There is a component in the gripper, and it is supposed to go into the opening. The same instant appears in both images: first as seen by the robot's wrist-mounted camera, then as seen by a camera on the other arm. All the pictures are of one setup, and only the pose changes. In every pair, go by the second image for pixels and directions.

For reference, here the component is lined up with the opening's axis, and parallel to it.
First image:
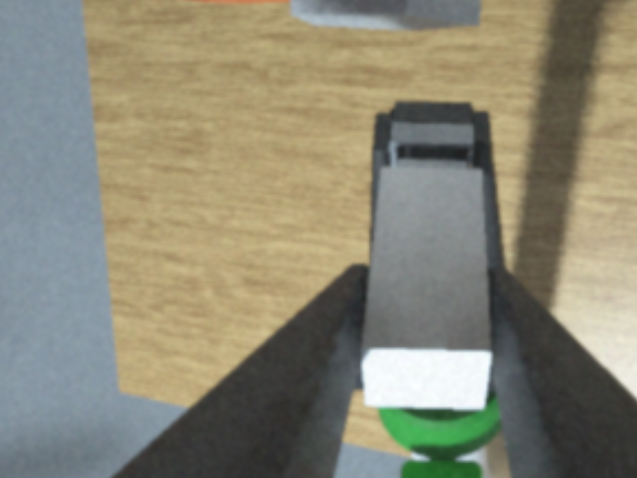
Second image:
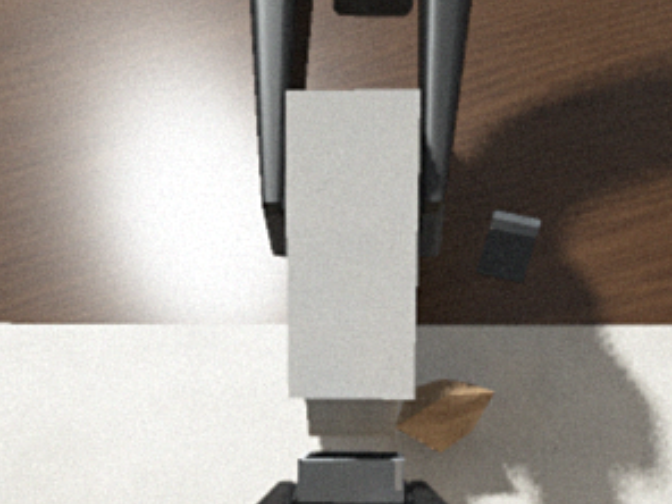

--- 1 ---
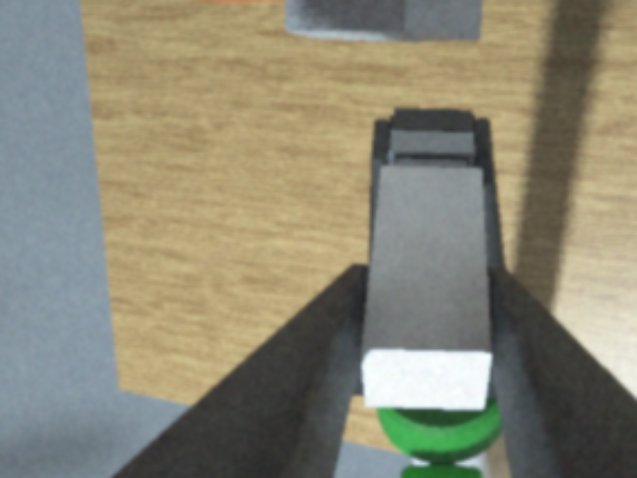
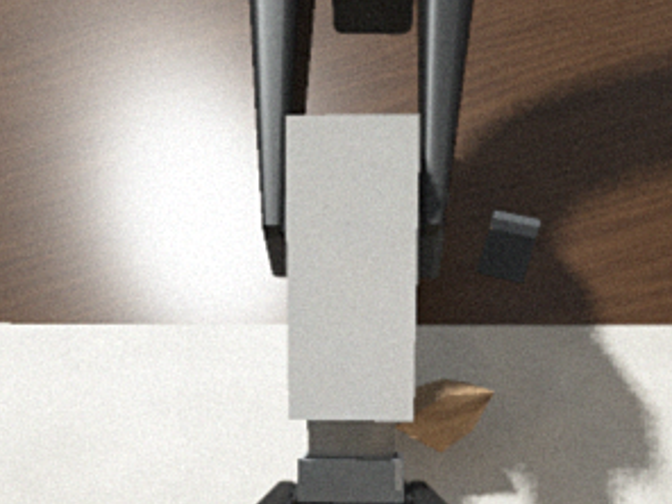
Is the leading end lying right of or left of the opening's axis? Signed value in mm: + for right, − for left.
0

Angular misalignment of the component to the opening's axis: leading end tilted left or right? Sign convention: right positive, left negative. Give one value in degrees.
0

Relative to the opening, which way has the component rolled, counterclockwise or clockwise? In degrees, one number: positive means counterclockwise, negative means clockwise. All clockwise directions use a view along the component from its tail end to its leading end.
0

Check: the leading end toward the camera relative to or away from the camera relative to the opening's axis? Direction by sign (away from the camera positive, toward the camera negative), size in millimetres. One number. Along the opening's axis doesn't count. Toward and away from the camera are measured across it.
0

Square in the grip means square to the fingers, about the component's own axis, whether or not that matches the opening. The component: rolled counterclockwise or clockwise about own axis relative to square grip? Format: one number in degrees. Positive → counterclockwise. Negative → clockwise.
0

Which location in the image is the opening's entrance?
(352, 455)

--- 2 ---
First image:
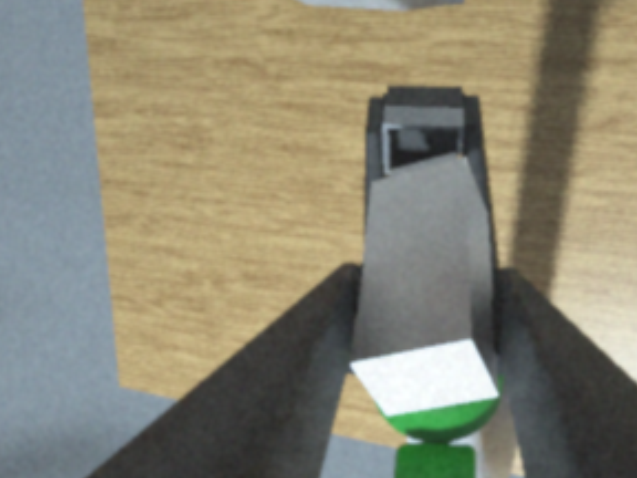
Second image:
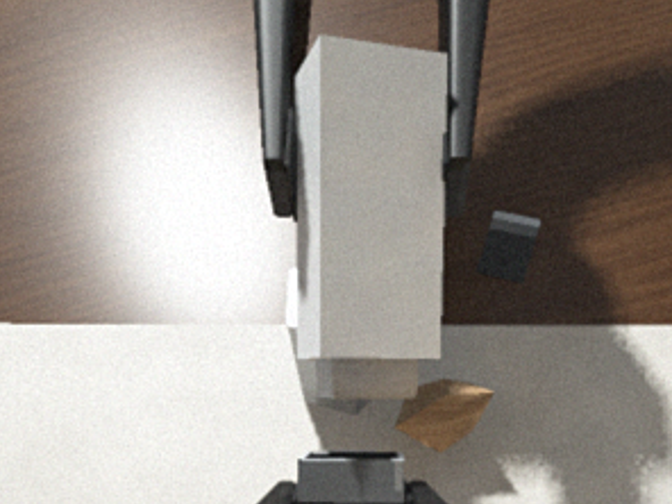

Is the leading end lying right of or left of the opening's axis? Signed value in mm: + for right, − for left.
3

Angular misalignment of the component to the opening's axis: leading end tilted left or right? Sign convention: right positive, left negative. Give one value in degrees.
0

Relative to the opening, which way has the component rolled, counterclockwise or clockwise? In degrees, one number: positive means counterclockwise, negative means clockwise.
20

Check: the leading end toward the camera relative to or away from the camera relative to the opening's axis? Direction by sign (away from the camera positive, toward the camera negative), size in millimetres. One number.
0

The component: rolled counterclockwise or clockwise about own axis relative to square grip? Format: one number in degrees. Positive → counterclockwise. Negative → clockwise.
20

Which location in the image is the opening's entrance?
(352, 455)

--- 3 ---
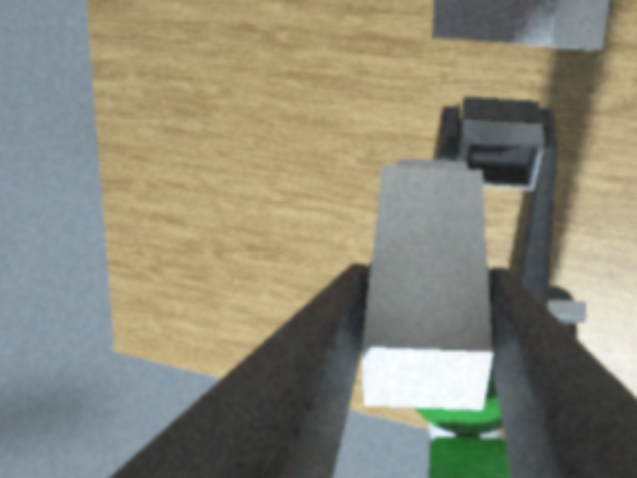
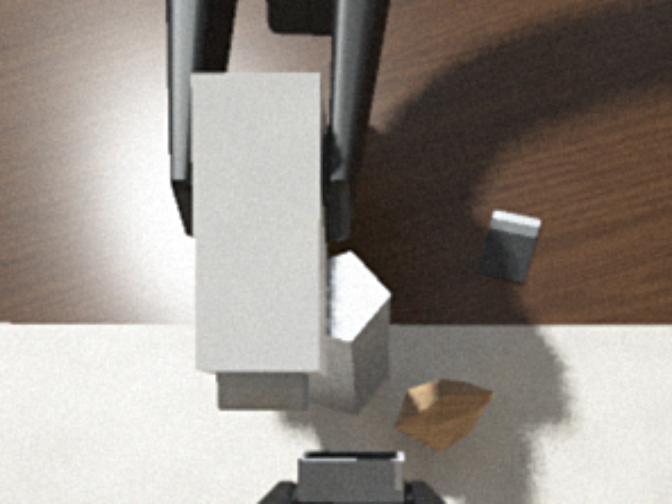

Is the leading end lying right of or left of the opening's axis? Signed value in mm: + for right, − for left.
-21

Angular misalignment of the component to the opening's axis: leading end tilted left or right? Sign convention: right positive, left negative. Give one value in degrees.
0

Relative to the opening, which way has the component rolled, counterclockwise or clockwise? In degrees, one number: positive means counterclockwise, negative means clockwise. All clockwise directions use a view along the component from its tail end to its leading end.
1

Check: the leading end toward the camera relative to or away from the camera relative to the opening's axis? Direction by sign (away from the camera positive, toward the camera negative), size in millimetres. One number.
5

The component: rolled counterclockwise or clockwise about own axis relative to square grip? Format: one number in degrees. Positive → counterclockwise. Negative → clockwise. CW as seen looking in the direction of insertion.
-1

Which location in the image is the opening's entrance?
(352, 455)
